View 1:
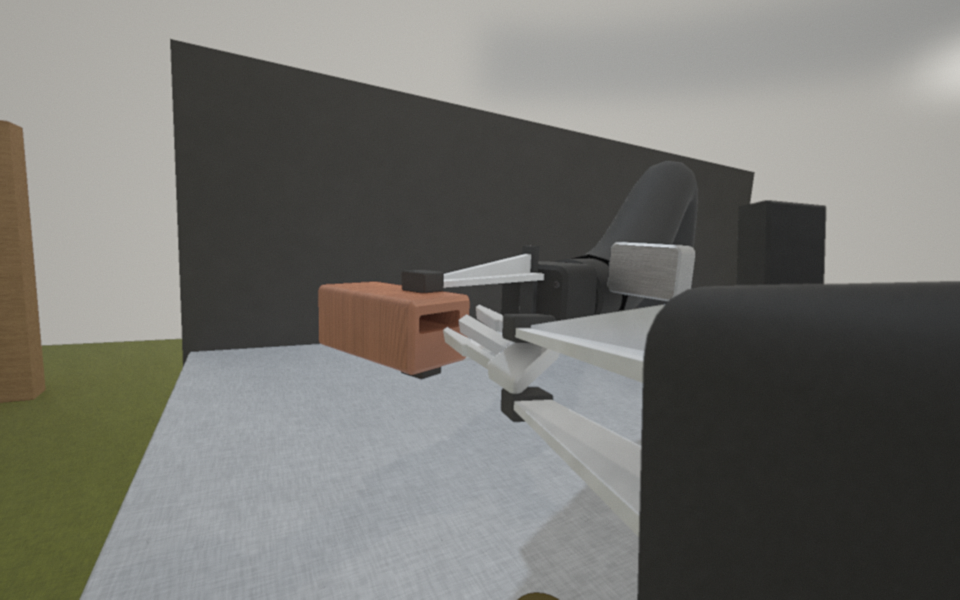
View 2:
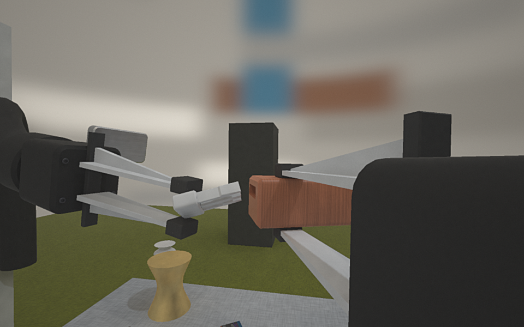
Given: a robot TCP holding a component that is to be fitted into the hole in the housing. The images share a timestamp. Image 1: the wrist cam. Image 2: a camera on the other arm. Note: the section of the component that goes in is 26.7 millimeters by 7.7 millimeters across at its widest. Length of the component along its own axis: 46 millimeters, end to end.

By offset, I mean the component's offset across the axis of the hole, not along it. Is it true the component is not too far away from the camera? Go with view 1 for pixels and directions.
No

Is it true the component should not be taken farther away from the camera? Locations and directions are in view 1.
Yes

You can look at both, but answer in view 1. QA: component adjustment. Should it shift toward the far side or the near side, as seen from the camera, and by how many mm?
Near side, 4.4 mm

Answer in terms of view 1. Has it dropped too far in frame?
No

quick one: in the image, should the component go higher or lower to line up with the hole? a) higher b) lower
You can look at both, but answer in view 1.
b

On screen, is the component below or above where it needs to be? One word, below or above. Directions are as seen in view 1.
above

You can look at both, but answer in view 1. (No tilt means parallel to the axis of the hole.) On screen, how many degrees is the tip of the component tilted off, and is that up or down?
15°, up

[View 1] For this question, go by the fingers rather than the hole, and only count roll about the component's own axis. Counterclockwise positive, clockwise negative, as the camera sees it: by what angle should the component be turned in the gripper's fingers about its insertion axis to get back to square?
-32°

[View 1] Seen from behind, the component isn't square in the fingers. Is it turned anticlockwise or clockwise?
anticlockwise

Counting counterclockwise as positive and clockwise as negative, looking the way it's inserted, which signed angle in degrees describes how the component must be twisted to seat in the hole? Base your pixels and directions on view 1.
-27°

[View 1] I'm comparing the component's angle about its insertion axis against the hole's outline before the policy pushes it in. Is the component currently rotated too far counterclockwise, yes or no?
Yes.

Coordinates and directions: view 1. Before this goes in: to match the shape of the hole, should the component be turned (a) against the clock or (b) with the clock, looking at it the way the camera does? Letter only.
b
